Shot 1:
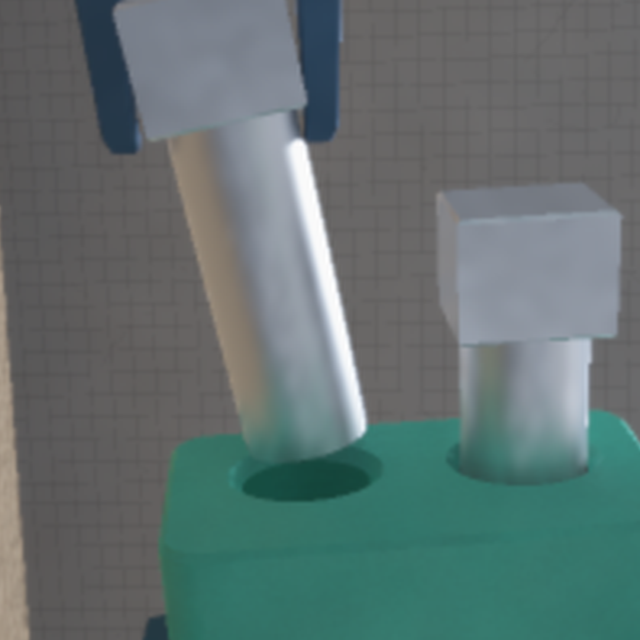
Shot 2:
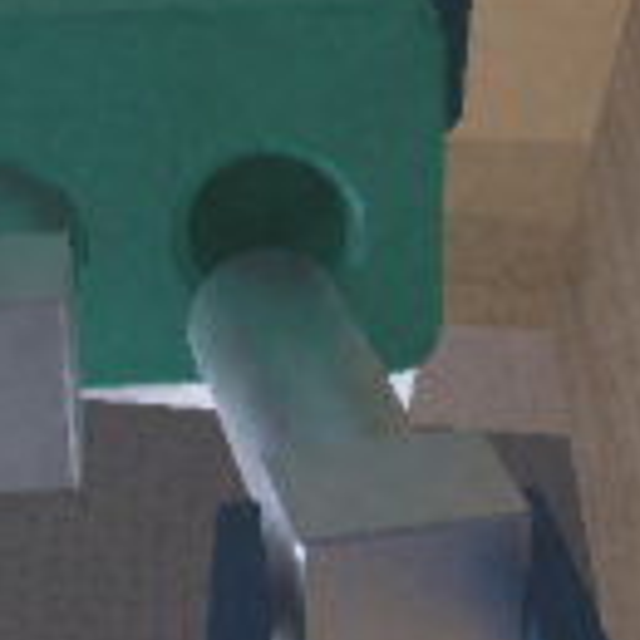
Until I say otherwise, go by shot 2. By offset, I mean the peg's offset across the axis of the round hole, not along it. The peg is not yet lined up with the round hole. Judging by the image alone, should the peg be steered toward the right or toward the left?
Toward the right
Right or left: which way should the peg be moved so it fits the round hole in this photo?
right
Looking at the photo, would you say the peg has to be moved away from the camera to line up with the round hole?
No
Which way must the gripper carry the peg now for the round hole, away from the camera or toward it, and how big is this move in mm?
Toward the camera, 9 mm.
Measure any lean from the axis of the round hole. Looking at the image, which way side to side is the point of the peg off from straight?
Left
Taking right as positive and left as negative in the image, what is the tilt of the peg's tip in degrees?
-9°
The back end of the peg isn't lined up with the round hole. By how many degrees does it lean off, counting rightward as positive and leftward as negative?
+9°
